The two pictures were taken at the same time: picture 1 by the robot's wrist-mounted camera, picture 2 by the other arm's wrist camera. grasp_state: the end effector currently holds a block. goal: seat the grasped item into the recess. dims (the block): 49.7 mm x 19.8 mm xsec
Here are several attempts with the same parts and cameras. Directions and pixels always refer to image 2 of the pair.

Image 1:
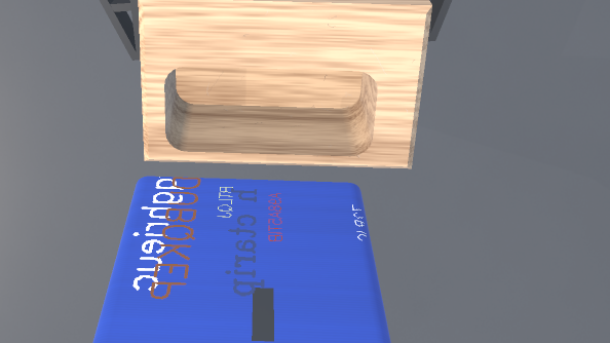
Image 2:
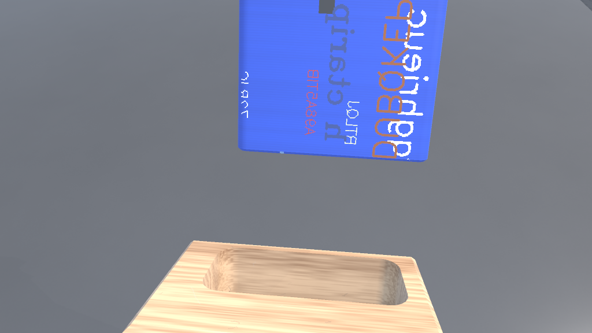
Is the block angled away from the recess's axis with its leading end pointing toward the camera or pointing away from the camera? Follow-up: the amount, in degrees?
0°
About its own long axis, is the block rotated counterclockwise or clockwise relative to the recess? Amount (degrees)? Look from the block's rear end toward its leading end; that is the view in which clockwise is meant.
0°
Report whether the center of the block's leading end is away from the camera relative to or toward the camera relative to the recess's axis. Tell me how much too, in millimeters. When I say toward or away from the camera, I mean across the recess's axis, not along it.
7 mm away
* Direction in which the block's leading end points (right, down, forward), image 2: [-0.04, 0.96, 0.26]

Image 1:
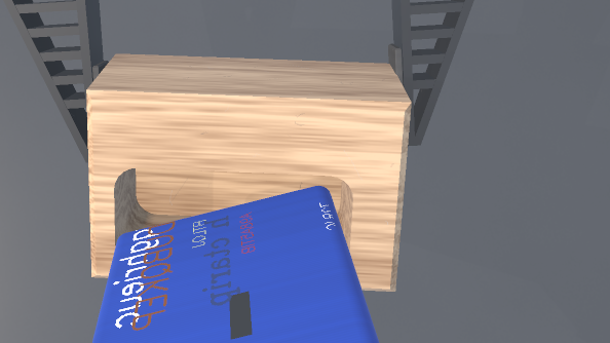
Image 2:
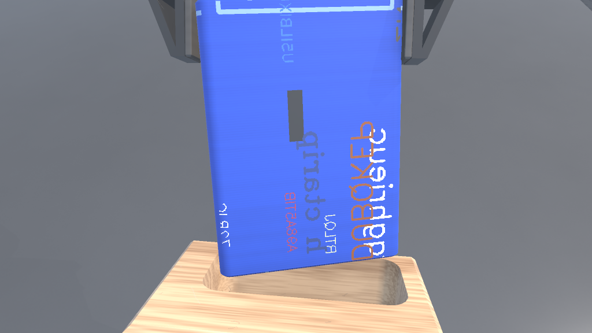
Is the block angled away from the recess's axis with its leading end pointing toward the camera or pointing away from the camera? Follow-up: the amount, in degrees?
1° toward
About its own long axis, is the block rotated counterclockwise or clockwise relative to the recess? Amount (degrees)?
16° counterclockwise
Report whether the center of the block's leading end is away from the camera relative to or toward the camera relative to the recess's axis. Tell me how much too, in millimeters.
3 mm away
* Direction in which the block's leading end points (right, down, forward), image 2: [0.04, 0.97, 0.24]

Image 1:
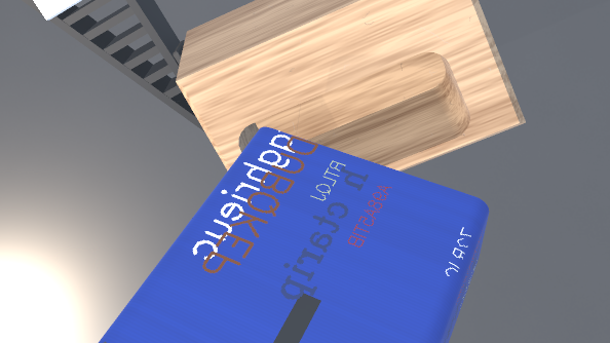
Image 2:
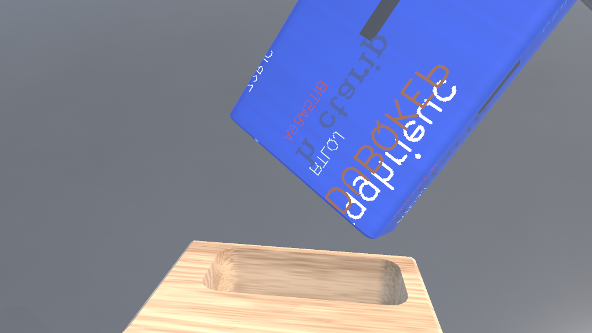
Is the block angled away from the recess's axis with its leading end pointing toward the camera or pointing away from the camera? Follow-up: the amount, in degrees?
2° away
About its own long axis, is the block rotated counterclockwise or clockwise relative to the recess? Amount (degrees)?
27° clockwise
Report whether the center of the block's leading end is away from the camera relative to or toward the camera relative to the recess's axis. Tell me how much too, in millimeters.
3 mm toward
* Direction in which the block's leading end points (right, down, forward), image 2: [-0.54, 0.80, 0.27]
